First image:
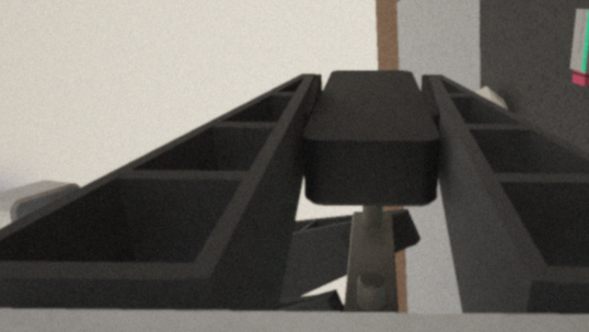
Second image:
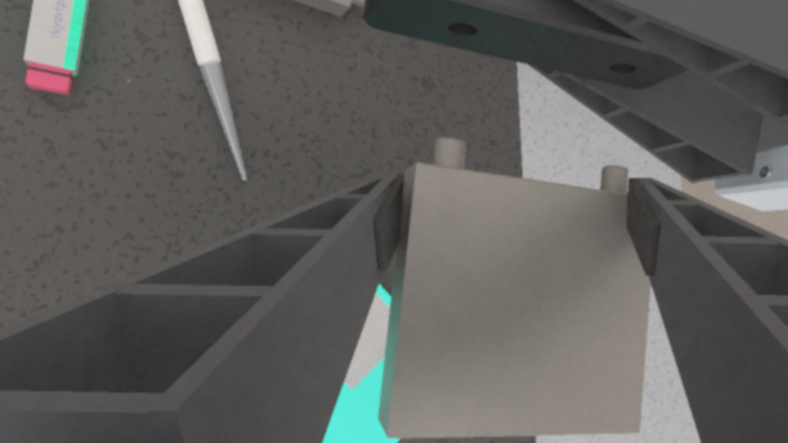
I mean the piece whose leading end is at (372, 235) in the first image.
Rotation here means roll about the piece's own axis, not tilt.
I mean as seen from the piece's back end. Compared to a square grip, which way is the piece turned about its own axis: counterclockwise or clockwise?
Clockwise
